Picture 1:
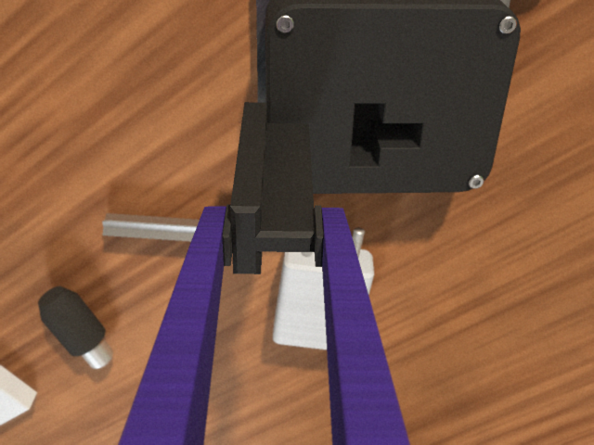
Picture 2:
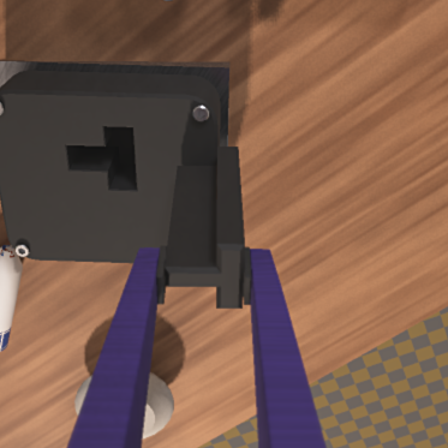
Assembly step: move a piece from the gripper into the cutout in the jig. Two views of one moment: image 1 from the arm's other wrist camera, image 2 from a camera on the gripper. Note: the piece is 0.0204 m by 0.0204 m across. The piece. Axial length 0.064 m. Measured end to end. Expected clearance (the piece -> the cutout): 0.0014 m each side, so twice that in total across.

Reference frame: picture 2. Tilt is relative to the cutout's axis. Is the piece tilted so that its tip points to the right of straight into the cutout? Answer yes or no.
no

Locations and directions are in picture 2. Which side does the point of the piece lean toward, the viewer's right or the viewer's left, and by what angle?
The viewer's left, 2°

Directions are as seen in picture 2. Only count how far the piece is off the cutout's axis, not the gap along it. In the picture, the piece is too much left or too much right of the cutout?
Too much right
